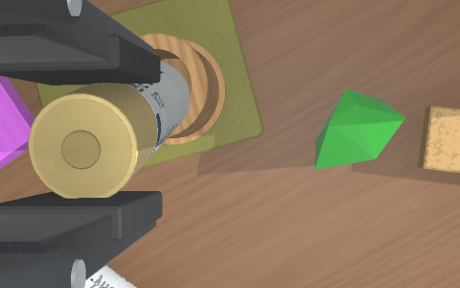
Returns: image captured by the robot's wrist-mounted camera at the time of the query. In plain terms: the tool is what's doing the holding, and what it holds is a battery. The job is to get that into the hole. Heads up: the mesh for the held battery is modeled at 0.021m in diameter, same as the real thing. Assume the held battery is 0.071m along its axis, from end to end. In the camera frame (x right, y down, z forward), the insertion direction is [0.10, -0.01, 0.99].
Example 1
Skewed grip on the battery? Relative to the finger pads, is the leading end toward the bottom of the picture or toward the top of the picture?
up
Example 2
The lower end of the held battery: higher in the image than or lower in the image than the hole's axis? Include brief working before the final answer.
Leading end at (153, 97), hole at (155, 85)
Gap along the axis ≈ 5.9 mm
Pushed straight in, it lands at (157, 98)
Its miss has a component of 12.8 px toward the bottom of the picture
Scale that way ≈ 3.46 px/mm
Offset = 12.8 / 3.46 = 3.7 mm
Answer: lower
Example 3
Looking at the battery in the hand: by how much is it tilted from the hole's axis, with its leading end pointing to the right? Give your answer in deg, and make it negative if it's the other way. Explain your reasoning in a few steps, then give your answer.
Leading end at (153, 97)
50 mm back along its center line: (108, 129)
If it were straight, that would be at (102, 85)
The difference has a component of 4.9 px to the right
At about 4.57 px/mm, that's 4.9 / 4.57 = 1.1 mm
Its tail end leans asin(1.1 / 50) = 1° that way, so its leading end points to the left
Answer: -1
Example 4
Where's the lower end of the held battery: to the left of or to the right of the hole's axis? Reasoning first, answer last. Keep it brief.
Leading end at (153, 97), hole at (155, 85)
Gap along the axis ≈ 5.9 mm
Pushed straight in, it lands at (157, 98)
Its miss has a component of 2.5 px to the right
Scale that way ≈ 3.39 px/mm
Offset = 2.5 / 3.39 = 0.7 mm
Answer: right
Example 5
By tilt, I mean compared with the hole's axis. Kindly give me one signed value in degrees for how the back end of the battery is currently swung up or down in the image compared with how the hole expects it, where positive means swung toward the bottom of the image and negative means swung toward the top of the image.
+11°
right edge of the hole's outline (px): (191, 85)
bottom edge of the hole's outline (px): (155, 122)
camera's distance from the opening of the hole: 21.1 cm
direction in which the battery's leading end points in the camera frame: [0.08, -0.20, 0.98]
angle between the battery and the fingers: 11 deg
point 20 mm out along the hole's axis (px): (138, 80)
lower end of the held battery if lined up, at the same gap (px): (150, 84)
